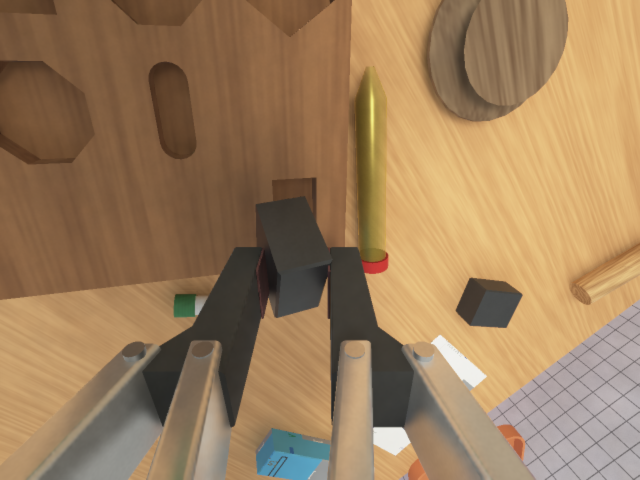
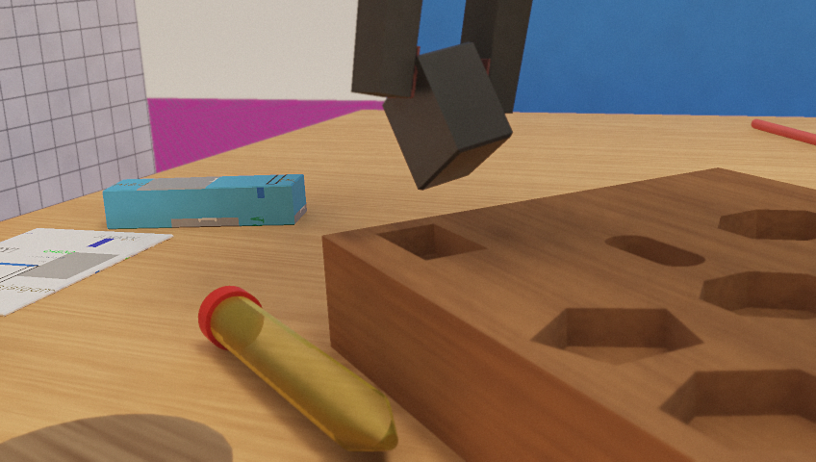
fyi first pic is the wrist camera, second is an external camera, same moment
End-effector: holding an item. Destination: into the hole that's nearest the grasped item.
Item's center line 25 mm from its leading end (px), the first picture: (297, 281)
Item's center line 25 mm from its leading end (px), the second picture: (430, 86)
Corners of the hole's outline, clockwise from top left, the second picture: (375, 233), (433, 223), (488, 248), (425, 260)
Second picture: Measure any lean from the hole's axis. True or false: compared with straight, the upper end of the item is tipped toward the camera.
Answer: False
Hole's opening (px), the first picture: (295, 215)
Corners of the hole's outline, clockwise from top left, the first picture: (271, 180), (316, 177), (316, 247), (276, 251)
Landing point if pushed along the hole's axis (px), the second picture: (468, 238)
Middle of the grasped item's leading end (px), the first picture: (278, 227)
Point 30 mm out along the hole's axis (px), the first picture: (309, 243)
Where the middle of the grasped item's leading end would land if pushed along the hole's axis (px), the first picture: (272, 208)
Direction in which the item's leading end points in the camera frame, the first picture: [-0.35, -0.77, 0.53]
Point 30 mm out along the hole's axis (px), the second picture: (424, 137)
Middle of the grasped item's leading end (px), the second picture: (464, 164)
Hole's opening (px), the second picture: (429, 240)
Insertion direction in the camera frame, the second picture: [0.06, 0.97, 0.25]
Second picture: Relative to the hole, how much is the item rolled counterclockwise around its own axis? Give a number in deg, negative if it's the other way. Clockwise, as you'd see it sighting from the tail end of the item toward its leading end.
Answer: +1
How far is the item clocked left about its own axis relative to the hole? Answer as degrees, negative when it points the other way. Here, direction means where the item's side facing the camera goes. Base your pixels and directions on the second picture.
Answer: -1
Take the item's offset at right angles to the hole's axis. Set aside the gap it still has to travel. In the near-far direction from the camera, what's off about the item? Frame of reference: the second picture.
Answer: It's too far from the camera.
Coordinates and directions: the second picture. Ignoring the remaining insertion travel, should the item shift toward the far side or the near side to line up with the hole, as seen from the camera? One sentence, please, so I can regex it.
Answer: It should shift toward the near side.
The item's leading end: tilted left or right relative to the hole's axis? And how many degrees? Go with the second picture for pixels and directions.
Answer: Right, 20 deg
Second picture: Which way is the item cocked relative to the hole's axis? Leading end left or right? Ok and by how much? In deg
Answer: Right, 20 deg
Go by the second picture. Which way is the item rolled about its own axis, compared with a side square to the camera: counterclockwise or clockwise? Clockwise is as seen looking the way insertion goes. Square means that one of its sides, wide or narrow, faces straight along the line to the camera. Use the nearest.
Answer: Counterclockwise
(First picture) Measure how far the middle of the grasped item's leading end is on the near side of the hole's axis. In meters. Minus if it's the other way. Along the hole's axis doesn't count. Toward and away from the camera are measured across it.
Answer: +0.0072
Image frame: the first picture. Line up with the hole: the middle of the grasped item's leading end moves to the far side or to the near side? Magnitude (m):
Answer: Far side, 0.0072 m
